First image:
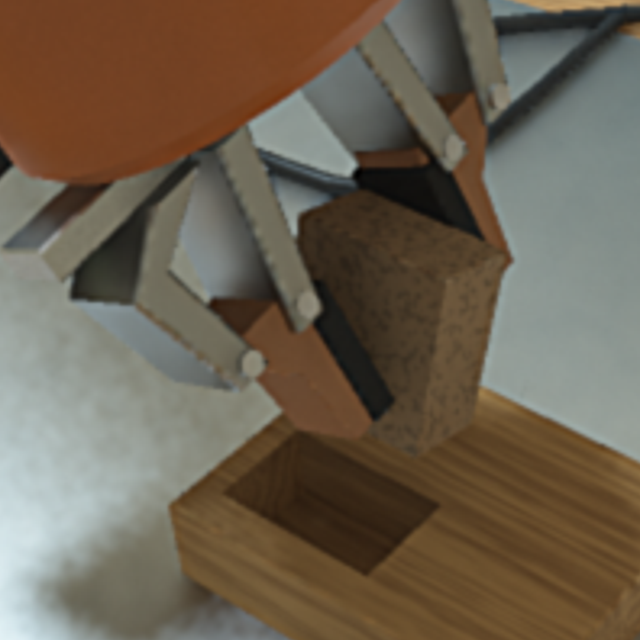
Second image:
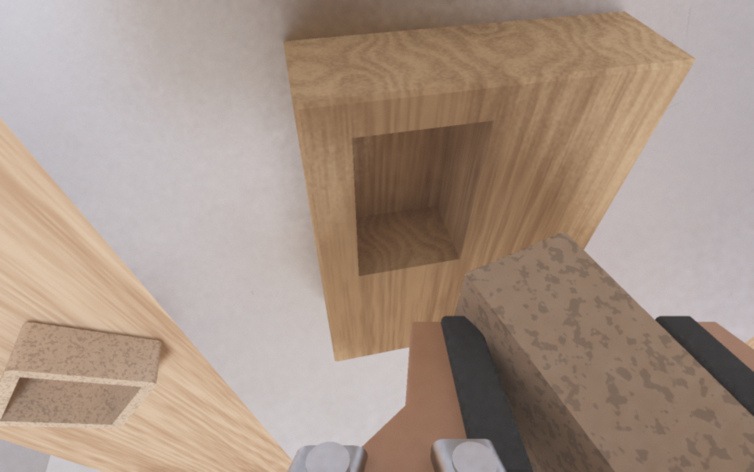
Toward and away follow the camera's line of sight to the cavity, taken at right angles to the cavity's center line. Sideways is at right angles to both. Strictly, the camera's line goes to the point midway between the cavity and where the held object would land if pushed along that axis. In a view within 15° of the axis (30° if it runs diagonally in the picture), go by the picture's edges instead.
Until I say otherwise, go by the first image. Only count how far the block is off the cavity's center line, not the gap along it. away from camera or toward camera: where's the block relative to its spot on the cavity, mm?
away from camera, 3.3 mm

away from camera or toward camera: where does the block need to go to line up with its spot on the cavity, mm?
toward camera, 3.3 mm

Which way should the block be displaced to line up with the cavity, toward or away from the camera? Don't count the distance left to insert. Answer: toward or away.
toward

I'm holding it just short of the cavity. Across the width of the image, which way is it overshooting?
To the right.

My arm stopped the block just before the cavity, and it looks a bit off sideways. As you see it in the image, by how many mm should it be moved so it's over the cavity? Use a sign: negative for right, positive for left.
+10.5 mm

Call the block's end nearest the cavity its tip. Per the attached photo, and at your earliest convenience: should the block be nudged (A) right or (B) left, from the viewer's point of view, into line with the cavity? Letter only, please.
B

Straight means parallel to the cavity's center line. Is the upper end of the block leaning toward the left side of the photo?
No

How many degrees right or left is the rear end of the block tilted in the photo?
9° right.

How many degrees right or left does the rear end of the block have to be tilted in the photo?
9° left.

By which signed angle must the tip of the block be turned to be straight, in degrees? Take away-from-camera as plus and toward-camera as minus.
+10°
